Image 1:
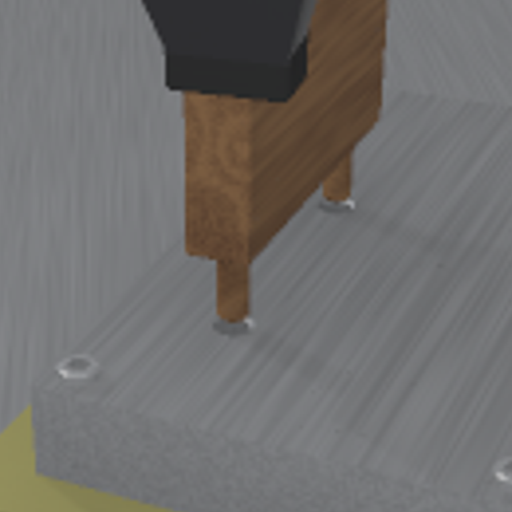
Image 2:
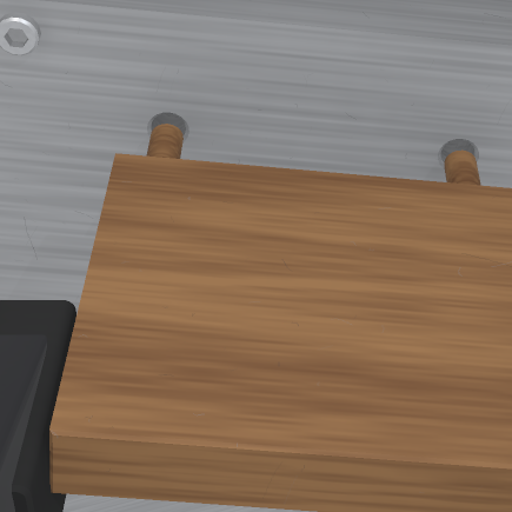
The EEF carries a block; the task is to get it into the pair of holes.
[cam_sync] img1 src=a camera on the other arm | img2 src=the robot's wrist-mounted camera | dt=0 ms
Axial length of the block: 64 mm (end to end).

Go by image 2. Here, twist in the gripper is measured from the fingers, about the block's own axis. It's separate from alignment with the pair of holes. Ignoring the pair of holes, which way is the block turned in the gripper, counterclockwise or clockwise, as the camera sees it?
It's turned clockwise in the gripper.
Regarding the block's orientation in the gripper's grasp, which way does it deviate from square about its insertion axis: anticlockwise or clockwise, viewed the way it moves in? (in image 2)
Clockwise
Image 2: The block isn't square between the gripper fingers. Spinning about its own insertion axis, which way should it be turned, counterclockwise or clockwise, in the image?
counterclockwise
